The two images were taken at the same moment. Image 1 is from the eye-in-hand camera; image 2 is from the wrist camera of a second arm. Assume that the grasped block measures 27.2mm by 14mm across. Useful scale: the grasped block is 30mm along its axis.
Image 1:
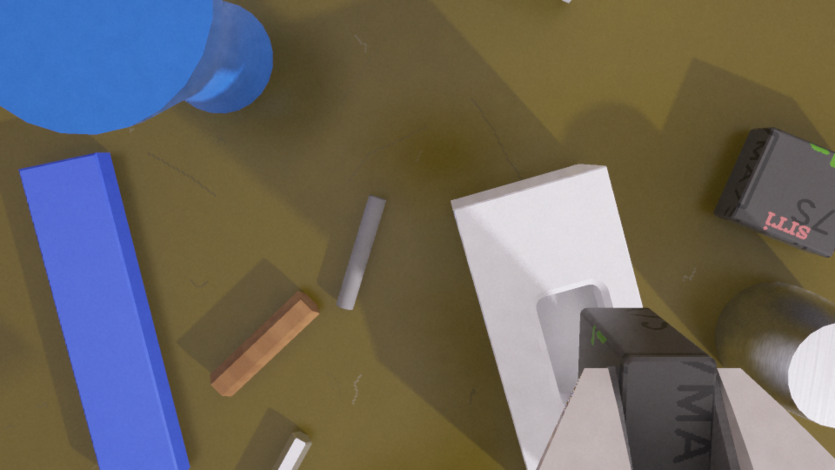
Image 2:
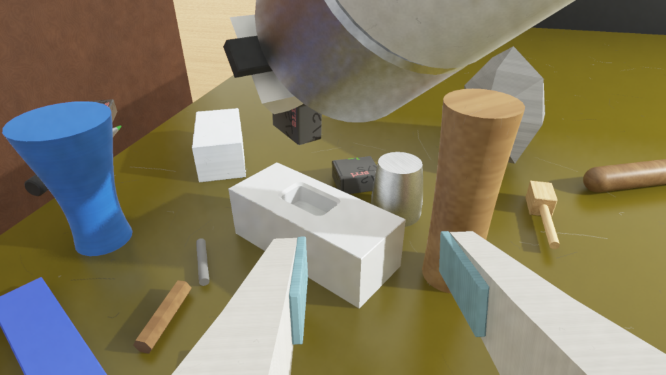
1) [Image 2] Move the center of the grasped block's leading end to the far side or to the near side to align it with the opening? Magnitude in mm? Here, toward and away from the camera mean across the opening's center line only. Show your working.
Image 2: leading end at (296, 131), opening at (308, 198)
Image 1: leading end at (613, 374), opening at (582, 348)
Let g be the gap along the axis, d the offset away from image 2's camera, and s the offset to the right in image 2
s ≈ -4.9 mm
In image 2 it looks 34.3 mm out along the axis: 0.82 g + 0.57 d + 0.01 s = 34.3
In image 1 it looks 1.8 mm across the axis (right is positive): 0.92 d + 0.4 s = 1.8
Solving: g = 39.0 mm, d = 4.1 mm
Answer: 4.1 mm to the near side
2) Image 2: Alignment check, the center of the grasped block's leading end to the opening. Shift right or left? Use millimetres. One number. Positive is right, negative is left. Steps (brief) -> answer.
Leading end at (296, 131), opening at (308, 198)
Gap along the axis ≈ 38.9 mm
Pushed straight in, it lands at (300, 194)
Its miss has a component of 8.7 px left
Scale that way ≈ 1.78 px/mm
Offset = 8.7 / 1.78 = 4.9 mm
Answer: 4.9
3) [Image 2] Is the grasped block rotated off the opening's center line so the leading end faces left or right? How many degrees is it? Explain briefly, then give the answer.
Leading end at (296, 131)
10 mm back along its center line: (296, 114)
If it were straight, that would be at (295, 113)
The difference has a component of 0.7 px right
At about 1.99 px/mm, that's 0.7 / 1.99 = 0.4 mm
Its back end leans asin(0.4 / 10) = 2° that way, so its leading end points left
Answer: 2° left
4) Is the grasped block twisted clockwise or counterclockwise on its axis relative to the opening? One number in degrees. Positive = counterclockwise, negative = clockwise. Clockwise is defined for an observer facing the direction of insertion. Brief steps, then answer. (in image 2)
Across its leading end, its midline runs from (285, 134) to (307, 129)
Matched to the opening, that would run from (287, 136) to (305, 127)
So it's rolled about 16° clockwise
Answer: -16
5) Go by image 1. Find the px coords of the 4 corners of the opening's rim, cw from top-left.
(534, 301), (599, 283), (629, 395), (565, 412)
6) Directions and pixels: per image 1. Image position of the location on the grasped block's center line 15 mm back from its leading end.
(636, 405)
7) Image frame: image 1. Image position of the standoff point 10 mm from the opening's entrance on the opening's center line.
(591, 360)
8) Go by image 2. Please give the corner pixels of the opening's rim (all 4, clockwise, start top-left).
(279, 195), (299, 182), (339, 200), (319, 215)
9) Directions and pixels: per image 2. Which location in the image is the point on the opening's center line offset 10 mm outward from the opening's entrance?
(308, 182)
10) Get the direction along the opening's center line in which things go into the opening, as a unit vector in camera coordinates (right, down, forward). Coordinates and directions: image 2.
[0.00, 0.84, 0.55]
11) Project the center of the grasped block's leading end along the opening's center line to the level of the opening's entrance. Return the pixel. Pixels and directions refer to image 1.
(574, 325)
